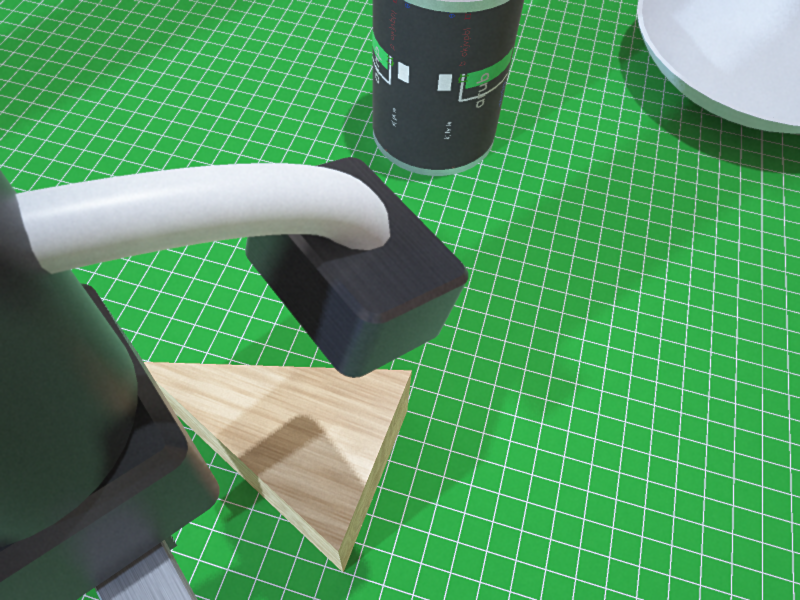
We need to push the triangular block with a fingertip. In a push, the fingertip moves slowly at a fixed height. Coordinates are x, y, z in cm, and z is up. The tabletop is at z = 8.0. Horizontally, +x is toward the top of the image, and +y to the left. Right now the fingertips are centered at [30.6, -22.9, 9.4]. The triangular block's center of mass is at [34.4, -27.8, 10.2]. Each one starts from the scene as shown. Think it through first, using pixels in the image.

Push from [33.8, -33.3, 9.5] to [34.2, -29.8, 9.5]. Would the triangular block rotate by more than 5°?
Center of mass: [299, 441]
Path: [431, 460] to [347, 451]
The line of the push goes through the center of mass.
That leaves almost no lever to turn it.
Answer: No.

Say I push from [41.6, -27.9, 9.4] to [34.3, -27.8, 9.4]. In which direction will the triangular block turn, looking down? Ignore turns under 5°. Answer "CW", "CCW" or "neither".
Center of mass: [299, 441]
Path: [313, 301] to [298, 449]
Looking along the push, its line passes 0.1 cm right of the center of mass.
That leaves almost no lever to turn it.
Answer: neither
